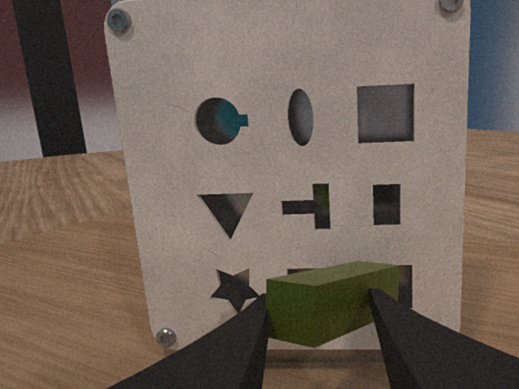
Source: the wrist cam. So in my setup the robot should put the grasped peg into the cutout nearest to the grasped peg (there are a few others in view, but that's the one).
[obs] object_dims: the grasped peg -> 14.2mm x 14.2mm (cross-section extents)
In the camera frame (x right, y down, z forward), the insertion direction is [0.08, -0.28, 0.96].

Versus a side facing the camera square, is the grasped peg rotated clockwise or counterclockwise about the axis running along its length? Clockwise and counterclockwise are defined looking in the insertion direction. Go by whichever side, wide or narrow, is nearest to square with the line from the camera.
Clockwise
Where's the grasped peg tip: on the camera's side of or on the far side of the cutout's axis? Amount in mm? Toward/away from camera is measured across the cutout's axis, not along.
3 mm to the camera's side
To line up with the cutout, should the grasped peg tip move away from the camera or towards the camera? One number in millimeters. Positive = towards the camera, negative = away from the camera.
-3
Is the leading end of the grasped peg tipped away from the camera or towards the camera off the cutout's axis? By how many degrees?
16 degrees away
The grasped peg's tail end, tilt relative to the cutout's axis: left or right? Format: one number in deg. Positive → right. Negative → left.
-27
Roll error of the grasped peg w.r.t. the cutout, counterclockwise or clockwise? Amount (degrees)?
0 degrees
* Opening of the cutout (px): (387, 288)
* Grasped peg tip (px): (377, 285)
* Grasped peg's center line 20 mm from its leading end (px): (344, 295)
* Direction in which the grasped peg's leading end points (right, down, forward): [0.54, -0.04, 0.84]
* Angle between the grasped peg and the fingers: 36 degrees
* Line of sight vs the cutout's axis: 23 degrees
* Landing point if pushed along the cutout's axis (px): (376, 279)
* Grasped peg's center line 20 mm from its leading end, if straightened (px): (379, 314)
